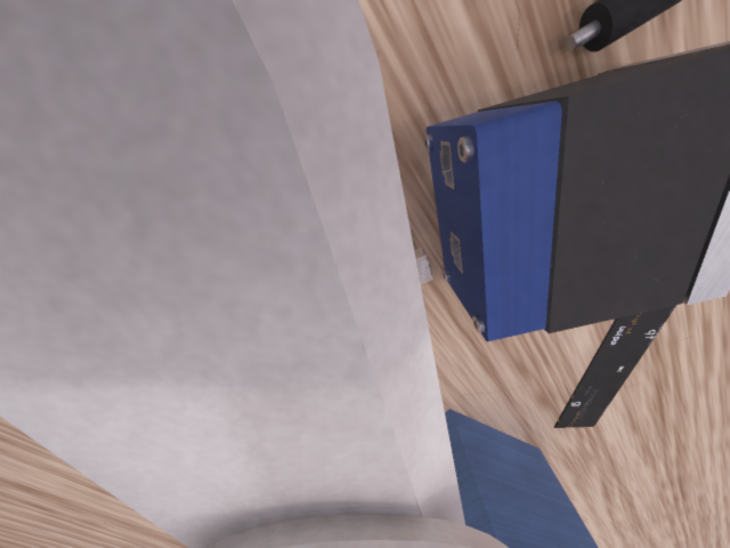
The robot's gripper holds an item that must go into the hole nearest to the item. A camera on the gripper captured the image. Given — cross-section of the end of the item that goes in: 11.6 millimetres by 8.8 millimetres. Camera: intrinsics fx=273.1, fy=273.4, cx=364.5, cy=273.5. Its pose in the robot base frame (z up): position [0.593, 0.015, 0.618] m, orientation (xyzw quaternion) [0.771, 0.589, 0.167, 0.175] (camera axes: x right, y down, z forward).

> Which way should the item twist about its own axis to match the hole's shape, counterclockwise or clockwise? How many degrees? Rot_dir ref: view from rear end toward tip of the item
counterclockwise, 4 degrees
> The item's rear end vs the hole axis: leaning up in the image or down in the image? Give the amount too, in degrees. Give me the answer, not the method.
down, 7 degrees
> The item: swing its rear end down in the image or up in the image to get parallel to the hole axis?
up
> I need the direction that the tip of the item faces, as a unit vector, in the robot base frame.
[-0.11, 0.99, -0.03]
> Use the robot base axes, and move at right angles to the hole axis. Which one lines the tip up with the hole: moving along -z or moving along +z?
-z
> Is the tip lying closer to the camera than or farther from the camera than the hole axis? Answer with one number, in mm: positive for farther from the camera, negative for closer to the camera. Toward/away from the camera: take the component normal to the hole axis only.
-2.2
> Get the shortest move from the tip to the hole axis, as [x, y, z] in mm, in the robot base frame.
[-0.2, 0.0, -2.6]
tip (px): (427, 263)
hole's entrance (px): (456, 252)
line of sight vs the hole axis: 75 degrees
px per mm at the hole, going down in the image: 2.6
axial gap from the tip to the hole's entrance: 12.2 mm
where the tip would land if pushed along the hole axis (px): (459, 255)
